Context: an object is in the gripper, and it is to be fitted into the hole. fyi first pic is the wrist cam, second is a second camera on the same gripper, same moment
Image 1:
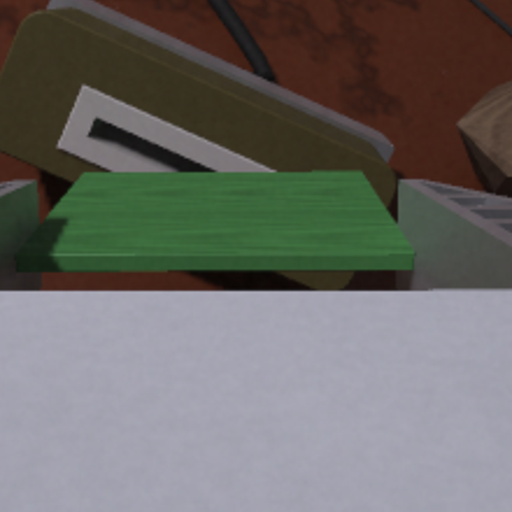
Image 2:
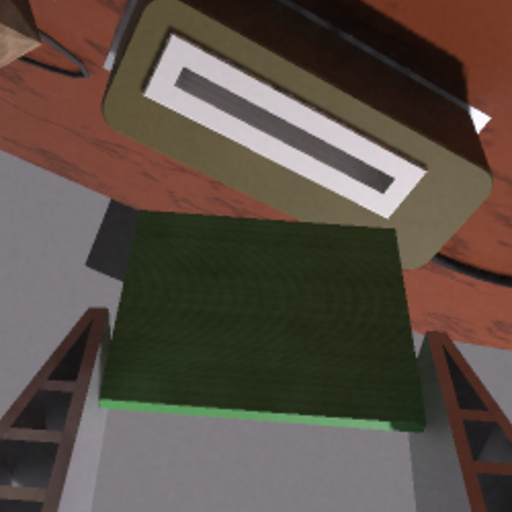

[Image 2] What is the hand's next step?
Turn the object 24.8° clockwise, as seen from its back end. Shift the object 5.3 mm to the right and 5.3 mm nearer to the camera. Then guide it straight in.
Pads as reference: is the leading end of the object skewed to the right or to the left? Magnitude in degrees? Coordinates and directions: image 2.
right, 0.5°
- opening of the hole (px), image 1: x=206, y=178
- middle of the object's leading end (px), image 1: x=222, y=178
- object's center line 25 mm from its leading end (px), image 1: x=219, y=209
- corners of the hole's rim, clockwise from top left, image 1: x=95, y=116, x=323, y=219, x=314, y=237, x=87, y=136
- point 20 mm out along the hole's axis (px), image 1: x=201, y=199
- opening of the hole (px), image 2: x=289, y=134
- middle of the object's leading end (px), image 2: x=266, y=223
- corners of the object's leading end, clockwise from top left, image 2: x=139, y=209, x=395, y=228, x=392, y=238, x=139, y=219
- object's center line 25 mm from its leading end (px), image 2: x=264, y=301
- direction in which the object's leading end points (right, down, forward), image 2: [0.06, -0.74, 0.67]
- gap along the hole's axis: 27.1 mm
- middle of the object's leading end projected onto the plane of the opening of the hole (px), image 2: x=266, y=155
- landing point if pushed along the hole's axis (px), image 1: x=226, y=152
